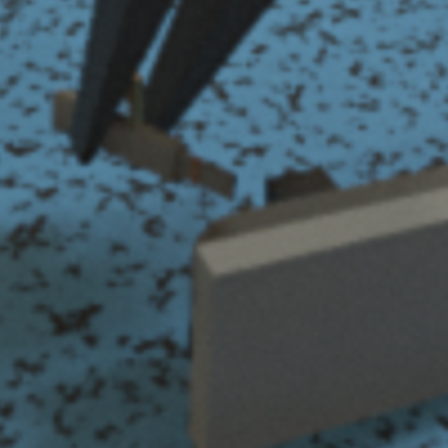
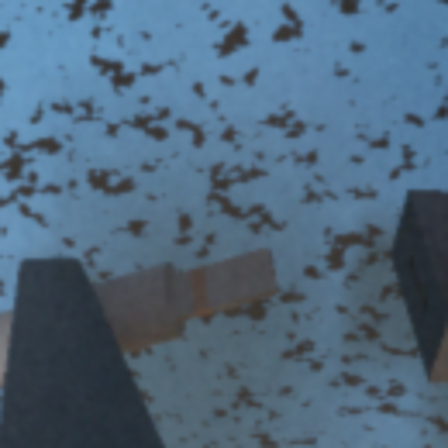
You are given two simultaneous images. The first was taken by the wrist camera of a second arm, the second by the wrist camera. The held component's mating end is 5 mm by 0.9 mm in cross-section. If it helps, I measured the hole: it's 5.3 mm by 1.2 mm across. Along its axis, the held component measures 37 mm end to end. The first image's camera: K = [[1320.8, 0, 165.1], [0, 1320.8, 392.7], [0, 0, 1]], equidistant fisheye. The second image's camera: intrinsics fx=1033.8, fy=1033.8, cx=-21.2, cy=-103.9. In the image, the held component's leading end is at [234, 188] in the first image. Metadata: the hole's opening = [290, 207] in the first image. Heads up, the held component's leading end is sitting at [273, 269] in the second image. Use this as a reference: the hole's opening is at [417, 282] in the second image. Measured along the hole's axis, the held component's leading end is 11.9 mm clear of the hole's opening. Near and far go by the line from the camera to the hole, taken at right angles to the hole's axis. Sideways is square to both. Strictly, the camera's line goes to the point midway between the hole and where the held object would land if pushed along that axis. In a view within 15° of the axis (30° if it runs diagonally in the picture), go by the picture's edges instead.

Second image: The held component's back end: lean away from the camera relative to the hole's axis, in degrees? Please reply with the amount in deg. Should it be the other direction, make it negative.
26
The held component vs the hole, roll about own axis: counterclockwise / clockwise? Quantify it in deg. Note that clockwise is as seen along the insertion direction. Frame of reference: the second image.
Can't tell exactly from this view: probably between 3° clockwise and 27° counterclockwise. I'd look again from closer, or from another side.
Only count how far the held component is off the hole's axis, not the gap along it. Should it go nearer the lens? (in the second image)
Yes
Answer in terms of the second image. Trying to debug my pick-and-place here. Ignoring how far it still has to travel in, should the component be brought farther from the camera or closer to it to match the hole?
Closer
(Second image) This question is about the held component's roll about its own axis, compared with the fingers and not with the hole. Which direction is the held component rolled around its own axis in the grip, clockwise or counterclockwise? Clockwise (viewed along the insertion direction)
Clockwise
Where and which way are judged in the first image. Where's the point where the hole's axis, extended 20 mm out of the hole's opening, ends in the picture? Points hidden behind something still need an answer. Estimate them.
[238, 136]
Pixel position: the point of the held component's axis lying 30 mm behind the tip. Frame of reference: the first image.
[92, 123]
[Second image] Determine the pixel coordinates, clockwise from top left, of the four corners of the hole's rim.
[411, 254], [427, 303], [424, 311], [408, 262]
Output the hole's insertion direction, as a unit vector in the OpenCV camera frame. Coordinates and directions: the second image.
[1.00, 0.01, -0.09]
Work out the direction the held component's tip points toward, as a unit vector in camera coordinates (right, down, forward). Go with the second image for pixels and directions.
[0.84, -0.41, -0.36]
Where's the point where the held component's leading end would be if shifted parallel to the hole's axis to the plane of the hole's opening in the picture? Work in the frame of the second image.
[399, 275]
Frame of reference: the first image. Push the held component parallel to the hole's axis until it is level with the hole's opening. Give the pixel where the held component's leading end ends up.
[265, 232]
